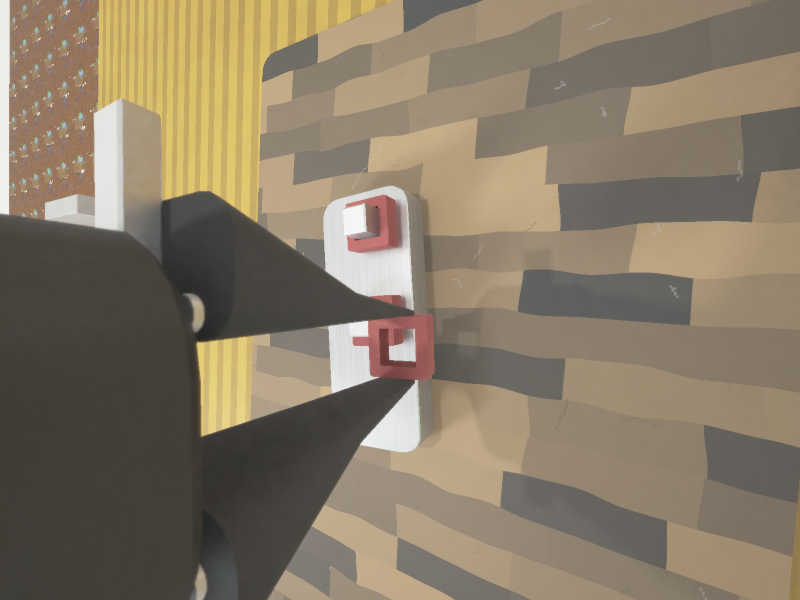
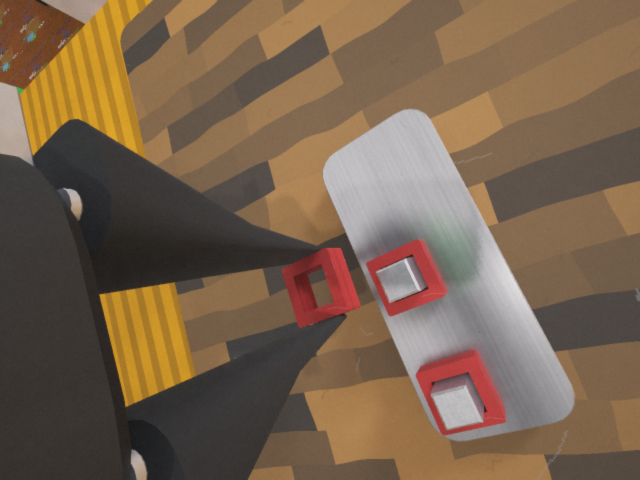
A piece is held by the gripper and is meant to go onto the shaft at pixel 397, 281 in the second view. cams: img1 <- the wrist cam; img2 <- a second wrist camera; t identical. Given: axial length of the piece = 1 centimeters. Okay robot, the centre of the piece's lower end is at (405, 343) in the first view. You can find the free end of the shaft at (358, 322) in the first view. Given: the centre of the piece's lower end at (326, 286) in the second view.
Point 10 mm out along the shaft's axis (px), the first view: (345, 324)
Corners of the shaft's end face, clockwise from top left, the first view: (348, 310), (368, 309), (369, 334), (349, 334)
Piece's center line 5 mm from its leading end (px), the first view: (401, 345)
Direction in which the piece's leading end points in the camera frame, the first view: [0.35, -0.07, 0.93]
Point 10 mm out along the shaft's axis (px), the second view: (390, 284)
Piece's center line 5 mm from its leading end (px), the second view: (319, 287)
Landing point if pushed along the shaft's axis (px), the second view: (330, 285)
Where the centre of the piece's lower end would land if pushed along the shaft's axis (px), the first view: (409, 342)
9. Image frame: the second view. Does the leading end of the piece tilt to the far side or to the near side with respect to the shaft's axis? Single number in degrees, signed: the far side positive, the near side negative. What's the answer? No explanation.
-8.6
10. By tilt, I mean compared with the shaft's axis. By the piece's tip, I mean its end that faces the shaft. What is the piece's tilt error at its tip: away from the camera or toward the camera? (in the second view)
The tip is off by 8.6° toward the camera.
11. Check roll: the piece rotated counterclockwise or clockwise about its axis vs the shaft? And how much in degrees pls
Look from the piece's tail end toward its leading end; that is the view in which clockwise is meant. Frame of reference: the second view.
3.0° clockwise
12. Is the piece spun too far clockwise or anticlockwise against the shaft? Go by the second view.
clockwise
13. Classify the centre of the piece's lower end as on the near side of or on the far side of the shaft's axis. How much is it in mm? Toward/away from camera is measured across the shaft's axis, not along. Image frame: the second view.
27.0 mm to the far side
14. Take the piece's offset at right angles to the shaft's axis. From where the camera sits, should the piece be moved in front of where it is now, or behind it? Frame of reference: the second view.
in front
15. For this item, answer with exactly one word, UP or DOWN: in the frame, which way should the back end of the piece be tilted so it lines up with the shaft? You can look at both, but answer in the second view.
DOWN
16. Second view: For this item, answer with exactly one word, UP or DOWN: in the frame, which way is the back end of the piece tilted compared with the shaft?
UP
